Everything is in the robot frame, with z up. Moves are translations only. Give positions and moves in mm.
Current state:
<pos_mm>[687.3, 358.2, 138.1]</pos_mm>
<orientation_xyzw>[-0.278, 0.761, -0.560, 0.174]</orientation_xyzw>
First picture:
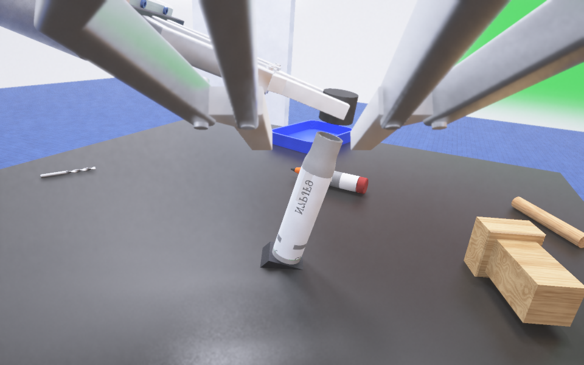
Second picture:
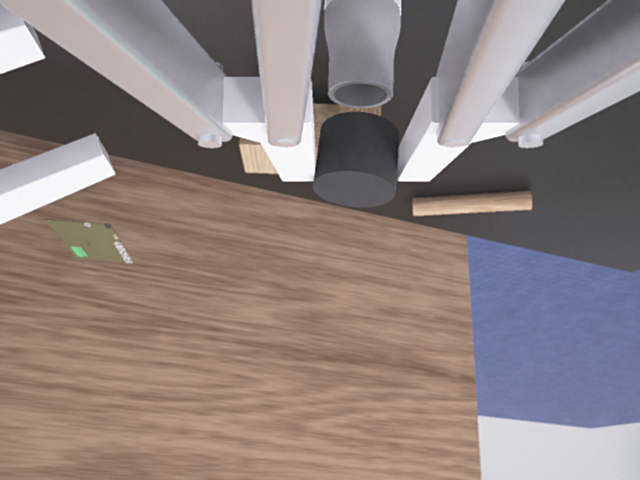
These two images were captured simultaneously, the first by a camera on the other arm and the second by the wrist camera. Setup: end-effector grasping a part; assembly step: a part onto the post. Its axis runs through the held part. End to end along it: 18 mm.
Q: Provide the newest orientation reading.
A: [-0.278, 0.761, -0.560, 0.174]
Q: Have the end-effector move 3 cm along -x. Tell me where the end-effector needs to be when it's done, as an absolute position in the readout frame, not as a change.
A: [657.3, 358.2, 138.1]
